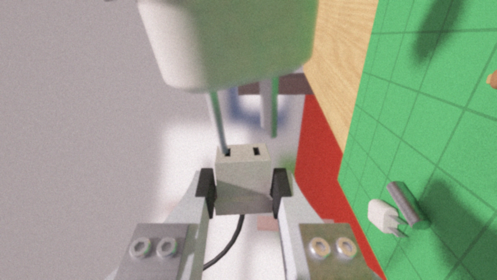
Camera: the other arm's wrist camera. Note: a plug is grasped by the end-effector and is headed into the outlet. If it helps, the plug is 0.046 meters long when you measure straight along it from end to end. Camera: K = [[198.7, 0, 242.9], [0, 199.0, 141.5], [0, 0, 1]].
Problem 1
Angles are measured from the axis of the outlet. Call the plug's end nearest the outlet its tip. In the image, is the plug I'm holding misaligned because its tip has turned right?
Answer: Yes
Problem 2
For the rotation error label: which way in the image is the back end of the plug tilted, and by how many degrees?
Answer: Left, 4°
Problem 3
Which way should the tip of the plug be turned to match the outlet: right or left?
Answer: Left
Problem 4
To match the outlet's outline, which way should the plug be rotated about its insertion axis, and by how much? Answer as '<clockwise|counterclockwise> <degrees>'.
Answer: clockwise 16
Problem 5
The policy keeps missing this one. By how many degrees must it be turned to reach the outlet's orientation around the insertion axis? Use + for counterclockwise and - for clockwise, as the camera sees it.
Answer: -16°
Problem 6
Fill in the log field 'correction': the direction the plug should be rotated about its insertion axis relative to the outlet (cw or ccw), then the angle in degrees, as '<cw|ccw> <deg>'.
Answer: cw 16
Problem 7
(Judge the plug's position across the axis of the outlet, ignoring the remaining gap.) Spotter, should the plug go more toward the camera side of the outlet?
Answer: No
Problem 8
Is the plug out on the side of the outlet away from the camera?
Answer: No
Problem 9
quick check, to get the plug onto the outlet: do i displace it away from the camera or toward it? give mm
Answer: away from the camera, 31.4 mm
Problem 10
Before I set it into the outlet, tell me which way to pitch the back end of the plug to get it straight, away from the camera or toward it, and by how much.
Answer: Away from the camera by 13°
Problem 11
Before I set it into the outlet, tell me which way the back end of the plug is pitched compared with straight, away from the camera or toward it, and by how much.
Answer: Toward the camera by 13°
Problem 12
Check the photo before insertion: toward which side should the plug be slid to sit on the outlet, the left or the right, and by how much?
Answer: The left, 1.3 mm
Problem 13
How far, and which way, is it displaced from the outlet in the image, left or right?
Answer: 1.3 mm right
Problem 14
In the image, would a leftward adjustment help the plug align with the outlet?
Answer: Yes
